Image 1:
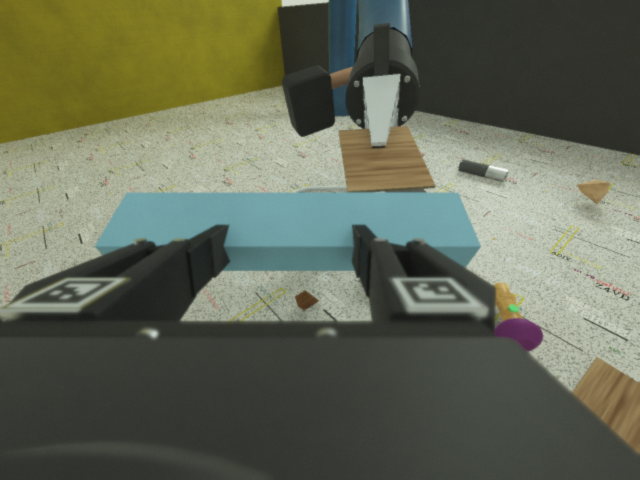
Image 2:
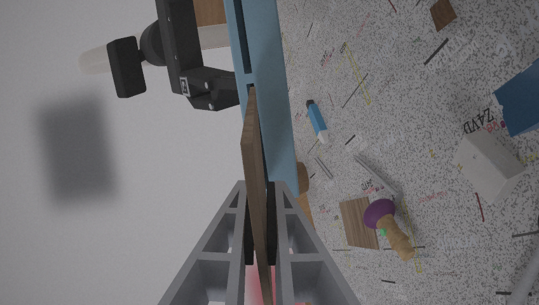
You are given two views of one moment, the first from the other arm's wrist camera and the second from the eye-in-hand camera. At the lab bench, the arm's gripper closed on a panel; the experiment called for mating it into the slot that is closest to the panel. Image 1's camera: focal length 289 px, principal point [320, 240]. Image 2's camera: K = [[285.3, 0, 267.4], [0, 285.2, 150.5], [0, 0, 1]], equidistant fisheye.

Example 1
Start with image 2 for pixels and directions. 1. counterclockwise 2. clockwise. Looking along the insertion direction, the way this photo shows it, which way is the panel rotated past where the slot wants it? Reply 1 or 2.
2
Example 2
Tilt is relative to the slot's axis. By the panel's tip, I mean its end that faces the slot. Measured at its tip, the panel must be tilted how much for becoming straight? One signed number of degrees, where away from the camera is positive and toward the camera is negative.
-3°
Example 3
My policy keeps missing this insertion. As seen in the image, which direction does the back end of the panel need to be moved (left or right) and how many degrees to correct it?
Left, 2 degrees
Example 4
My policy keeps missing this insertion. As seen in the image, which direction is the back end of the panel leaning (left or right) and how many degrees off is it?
Right, 2 degrees
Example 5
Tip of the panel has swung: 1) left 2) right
1
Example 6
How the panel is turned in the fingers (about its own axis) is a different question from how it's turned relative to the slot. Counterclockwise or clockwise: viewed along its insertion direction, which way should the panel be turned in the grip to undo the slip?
It should be turned clockwise in the grip.
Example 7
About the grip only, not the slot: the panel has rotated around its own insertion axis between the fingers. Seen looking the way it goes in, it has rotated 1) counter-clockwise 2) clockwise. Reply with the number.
1
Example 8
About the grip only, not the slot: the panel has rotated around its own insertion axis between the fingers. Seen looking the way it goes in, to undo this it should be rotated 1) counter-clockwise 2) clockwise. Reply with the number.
2
